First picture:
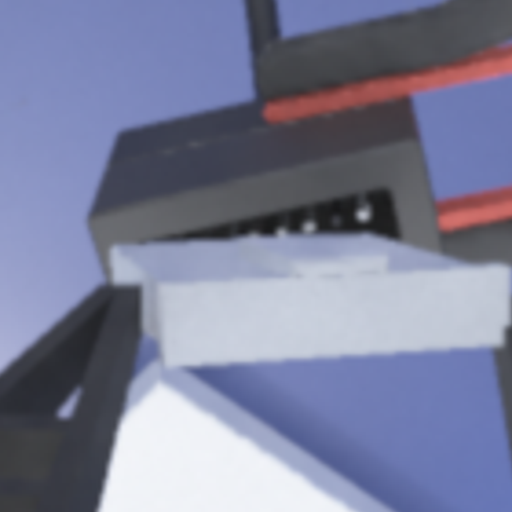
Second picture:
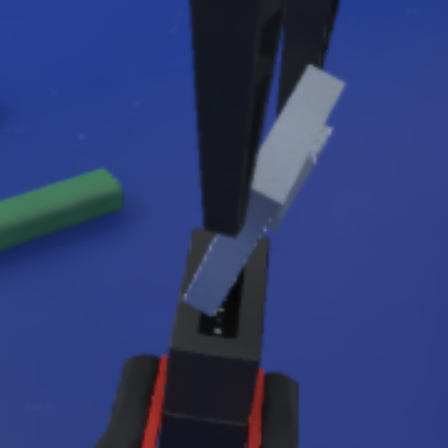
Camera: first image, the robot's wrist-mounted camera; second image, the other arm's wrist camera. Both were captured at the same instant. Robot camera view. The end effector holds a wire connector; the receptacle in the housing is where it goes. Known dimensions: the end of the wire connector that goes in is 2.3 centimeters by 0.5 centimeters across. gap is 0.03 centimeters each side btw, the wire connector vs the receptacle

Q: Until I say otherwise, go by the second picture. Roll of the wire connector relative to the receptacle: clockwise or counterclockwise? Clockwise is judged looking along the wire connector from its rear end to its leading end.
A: Clockwise
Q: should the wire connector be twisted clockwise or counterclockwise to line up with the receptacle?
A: counterclockwise
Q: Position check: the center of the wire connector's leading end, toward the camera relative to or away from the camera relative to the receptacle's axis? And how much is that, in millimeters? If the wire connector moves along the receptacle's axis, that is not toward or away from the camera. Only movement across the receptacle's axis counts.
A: Away, 2 mm
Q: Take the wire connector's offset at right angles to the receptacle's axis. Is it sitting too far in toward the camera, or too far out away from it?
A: Too far out away from it
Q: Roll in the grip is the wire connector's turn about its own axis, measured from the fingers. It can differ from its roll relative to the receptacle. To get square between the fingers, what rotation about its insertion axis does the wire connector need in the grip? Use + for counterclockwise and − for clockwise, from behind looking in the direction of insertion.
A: -3°
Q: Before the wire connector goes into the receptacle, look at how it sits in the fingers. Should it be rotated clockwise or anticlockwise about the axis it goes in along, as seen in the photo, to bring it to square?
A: It should be rotated clockwise.
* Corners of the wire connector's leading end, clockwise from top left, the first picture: [111, 245], [371, 234], [372, 290], [113, 304]
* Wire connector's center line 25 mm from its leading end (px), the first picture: [325, 307]
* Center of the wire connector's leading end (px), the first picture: [245, 268]
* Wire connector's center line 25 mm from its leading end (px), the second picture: [286, 149]
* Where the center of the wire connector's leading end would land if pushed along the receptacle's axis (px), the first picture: [247, 247]
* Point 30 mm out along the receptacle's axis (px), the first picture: [259, 406]
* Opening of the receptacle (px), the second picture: [224, 286]
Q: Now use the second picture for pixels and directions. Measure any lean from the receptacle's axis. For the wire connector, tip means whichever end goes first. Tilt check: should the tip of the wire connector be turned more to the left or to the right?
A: right
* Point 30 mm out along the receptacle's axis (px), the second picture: [248, 107]
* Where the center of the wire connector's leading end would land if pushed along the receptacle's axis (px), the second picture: [225, 278]
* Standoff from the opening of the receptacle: 5 mm
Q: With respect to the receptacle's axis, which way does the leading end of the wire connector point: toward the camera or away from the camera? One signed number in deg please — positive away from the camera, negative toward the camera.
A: 19
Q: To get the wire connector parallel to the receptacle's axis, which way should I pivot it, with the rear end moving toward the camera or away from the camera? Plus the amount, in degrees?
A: Away, 19°
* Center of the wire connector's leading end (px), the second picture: [229, 253]
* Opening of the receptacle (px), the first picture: [268, 242]
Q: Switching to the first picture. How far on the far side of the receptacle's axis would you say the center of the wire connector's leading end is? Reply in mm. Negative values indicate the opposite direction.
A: 1
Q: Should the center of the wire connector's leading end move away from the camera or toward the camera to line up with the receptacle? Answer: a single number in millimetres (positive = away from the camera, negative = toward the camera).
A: -1
